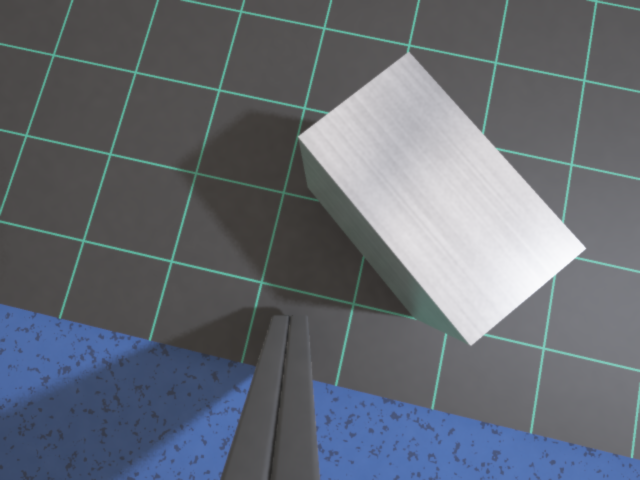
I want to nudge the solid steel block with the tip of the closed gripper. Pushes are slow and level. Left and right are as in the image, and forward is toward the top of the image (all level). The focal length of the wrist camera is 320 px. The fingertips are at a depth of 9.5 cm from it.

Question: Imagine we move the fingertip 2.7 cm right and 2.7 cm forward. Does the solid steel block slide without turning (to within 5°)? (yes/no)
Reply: yes
